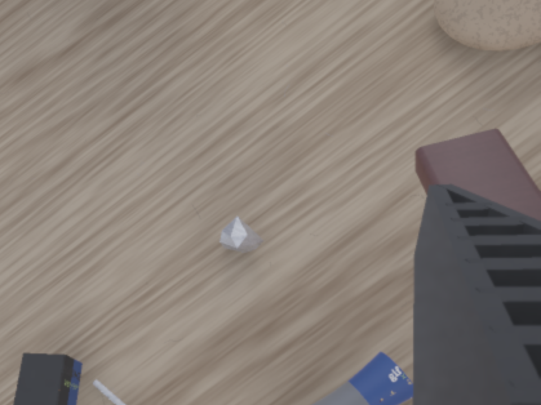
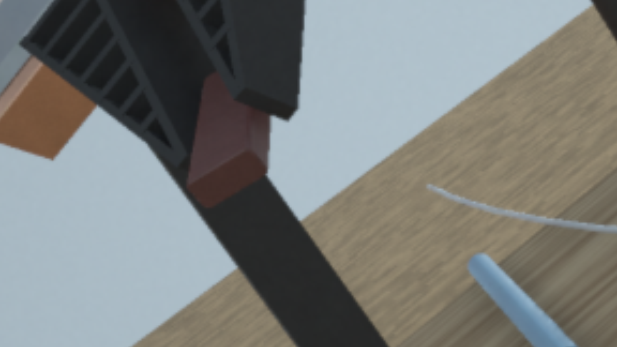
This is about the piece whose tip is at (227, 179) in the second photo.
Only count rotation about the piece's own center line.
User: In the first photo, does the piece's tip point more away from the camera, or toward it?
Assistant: away
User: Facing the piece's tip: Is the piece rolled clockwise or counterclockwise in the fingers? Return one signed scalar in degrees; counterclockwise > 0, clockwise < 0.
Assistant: -18
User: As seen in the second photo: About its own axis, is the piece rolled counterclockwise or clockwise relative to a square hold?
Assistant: clockwise
